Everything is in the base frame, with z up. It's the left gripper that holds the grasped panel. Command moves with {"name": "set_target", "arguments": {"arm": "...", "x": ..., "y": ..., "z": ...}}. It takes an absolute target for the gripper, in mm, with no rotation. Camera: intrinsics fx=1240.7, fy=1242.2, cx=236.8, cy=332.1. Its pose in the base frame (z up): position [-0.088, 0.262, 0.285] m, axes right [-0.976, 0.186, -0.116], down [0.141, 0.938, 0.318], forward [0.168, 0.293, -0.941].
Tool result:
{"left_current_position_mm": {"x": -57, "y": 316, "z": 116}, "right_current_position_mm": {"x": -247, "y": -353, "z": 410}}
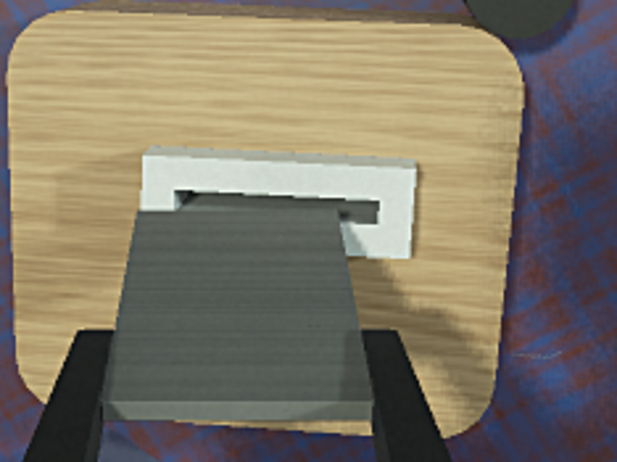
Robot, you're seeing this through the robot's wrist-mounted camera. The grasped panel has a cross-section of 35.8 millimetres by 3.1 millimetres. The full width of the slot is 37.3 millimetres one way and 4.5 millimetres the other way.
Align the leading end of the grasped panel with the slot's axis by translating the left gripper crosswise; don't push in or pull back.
{"name": "set_target", "arguments": {"arm": "left", "x": -64, "y": 316, "z": 116}}
